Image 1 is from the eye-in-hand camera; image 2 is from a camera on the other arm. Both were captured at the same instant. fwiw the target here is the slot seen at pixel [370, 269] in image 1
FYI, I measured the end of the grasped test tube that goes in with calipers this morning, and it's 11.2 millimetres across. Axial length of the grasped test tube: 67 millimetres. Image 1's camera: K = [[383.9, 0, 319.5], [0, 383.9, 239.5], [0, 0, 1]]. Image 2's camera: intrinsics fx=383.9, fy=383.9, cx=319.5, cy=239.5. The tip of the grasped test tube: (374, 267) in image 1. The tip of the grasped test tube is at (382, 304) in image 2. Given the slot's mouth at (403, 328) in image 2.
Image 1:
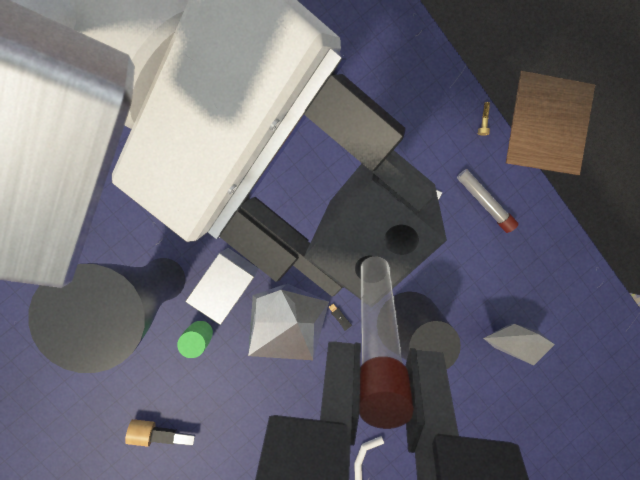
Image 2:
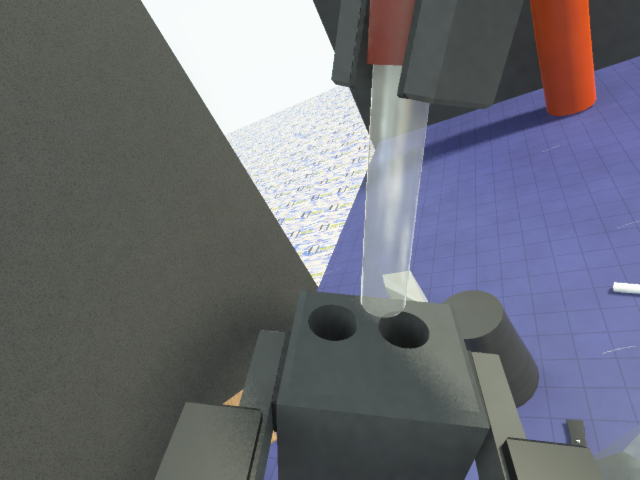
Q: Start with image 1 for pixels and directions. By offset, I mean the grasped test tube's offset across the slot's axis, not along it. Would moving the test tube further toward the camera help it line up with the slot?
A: No
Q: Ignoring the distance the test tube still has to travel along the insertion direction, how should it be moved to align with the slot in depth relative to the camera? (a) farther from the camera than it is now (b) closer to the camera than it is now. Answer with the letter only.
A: a
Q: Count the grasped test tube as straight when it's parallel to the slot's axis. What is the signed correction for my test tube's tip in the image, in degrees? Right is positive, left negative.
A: 6°
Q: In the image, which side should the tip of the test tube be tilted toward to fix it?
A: Right
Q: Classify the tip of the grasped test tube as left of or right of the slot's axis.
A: Right
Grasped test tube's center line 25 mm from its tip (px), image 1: (377, 305)
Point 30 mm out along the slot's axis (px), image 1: (364, 312)
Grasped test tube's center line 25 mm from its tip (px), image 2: (390, 213)
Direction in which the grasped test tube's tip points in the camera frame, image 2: [0.00, 0.89, 0.46]
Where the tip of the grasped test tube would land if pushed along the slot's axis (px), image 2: (377, 334)
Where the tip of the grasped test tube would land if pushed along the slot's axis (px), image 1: (376, 254)
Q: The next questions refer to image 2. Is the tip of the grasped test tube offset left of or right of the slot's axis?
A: Left
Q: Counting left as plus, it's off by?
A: 6.6 mm
